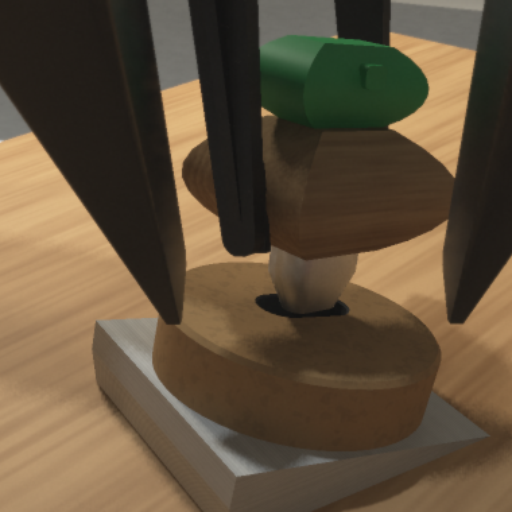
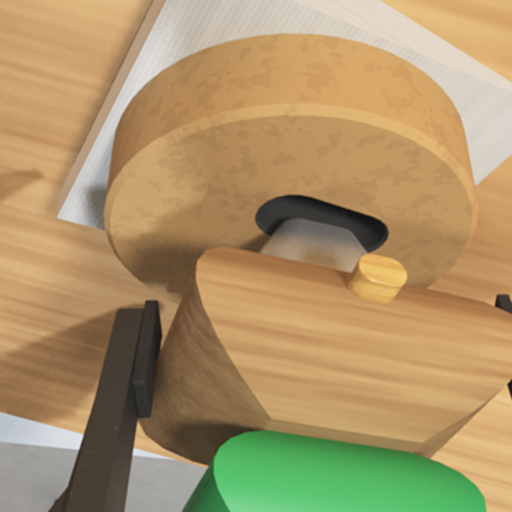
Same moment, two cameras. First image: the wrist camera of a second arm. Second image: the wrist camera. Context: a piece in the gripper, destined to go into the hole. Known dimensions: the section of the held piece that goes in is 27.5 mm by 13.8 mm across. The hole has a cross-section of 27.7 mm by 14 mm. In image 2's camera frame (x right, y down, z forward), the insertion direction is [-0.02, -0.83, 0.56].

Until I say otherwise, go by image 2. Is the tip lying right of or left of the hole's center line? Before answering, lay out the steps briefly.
Tip at (316, 236), hole at (322, 227)
Gap along the axis ≈ 0.8 mm
Pushed straight in, it lands at (316, 233)
Its miss has a component of 7.1 px left
Scale that way ≈ 4.9 px/mm
Offset = 7.1 / 4.9 = 1.4 mm
=> Left

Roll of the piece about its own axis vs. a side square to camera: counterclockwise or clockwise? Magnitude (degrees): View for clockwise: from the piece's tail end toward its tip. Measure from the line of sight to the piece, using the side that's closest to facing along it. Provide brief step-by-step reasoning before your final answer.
Across its tip, its midline runs from (278, 227) to (353, 244)
Square to the camera, that would run from (276, 237) to (356, 234)
So it's rolled about 22° clockwise
=> Clockwise, 22 deg

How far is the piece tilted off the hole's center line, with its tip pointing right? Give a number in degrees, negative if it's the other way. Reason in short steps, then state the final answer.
Tip at (316, 236)
50 mm back along its center line: (326, 462)
If it were straight, that would be at (327, 475)
The difference has a component of 0.4 px left
At about 5.94 px/mm, that's 0.4 / 5.94 = 0.1 mm
Its tail end leans asin(0.1 / 50) = 0° that way
=> 0

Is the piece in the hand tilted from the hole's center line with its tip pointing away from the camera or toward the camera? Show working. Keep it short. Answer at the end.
If it were straight, the piece would be seen about 55° from end-on
It's seen about 49° from end-on
Its tail end leans 55 - 49 = 6° toward the camera, so its tip points away from the camera
=> Away

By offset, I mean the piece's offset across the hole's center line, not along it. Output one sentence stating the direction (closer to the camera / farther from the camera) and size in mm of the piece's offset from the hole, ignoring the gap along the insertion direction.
The piece is 2.0 mm farther from the camera.

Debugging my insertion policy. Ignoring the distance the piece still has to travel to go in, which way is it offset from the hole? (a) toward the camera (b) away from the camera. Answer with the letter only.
b

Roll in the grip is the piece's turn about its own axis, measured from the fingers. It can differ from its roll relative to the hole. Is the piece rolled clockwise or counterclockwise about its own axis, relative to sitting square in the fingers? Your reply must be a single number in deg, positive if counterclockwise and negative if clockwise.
-19

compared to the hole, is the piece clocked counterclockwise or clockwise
counterclockwise

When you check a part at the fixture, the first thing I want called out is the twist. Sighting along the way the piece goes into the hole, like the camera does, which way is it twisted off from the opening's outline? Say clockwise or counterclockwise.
counterclockwise

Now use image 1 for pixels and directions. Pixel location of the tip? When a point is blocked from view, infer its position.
(308, 306)

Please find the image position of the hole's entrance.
(303, 304)

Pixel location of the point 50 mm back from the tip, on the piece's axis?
(332, 119)

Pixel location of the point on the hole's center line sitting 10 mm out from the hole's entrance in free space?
(311, 271)

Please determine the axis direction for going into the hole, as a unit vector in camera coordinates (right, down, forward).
[-0.23, 0.87, 0.45]

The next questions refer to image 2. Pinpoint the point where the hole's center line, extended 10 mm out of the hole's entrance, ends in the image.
(325, 268)

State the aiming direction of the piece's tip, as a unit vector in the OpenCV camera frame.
[-0.01, -0.76, 0.65]

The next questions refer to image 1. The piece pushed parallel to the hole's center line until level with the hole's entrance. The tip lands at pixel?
(307, 308)

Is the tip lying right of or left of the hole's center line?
Right

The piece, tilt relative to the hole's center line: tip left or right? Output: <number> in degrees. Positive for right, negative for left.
6

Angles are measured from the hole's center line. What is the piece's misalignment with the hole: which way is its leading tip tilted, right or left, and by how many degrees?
Right, 6 degrees
